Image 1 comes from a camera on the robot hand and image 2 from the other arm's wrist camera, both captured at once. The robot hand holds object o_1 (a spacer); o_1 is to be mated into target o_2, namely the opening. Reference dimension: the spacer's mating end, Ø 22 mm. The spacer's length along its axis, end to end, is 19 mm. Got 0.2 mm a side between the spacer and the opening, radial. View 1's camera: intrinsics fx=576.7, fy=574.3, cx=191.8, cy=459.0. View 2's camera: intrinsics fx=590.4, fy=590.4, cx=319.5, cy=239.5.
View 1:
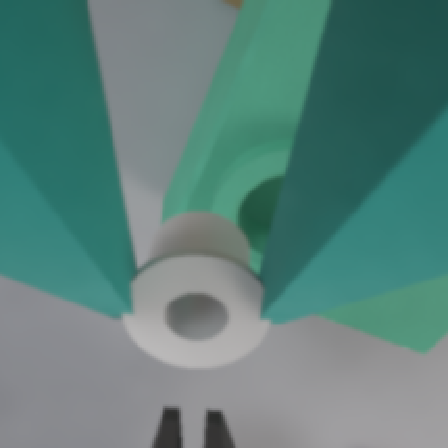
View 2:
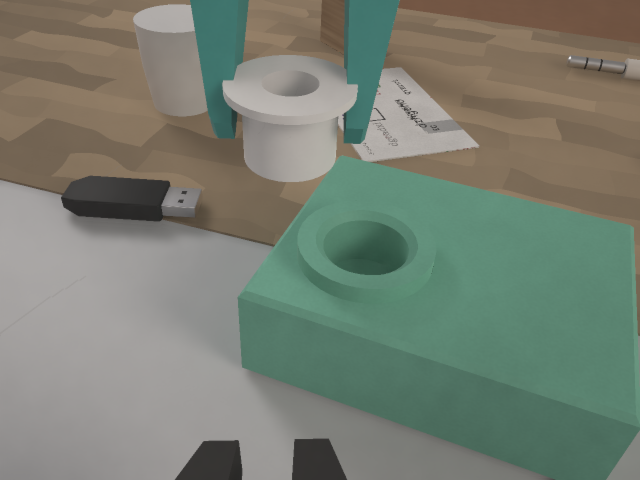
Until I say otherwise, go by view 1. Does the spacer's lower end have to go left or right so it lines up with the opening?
Right
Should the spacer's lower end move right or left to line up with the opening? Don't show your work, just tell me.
Right
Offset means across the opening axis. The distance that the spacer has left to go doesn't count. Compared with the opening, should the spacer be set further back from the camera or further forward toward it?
Further back
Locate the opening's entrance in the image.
[283, 223]
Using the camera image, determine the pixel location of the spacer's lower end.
[199, 256]
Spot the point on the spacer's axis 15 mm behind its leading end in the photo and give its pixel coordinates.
[197, 304]
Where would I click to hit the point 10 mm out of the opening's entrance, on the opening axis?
[285, 248]
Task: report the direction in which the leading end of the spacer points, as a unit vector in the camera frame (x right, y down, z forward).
[0.04, -0.84, 0.54]
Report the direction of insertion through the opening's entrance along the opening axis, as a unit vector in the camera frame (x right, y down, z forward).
[0.03, -0.83, 0.56]
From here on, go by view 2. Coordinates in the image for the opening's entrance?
[366, 240]
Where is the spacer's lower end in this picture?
[290, 155]
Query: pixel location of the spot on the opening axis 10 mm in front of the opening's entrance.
[370, 209]
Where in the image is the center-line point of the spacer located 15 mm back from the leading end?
[290, 98]
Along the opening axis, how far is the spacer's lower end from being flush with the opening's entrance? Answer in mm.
21.3 mm
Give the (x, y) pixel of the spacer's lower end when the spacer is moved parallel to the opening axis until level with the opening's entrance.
[289, 225]
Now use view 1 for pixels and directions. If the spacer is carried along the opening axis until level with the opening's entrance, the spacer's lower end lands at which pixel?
[201, 201]
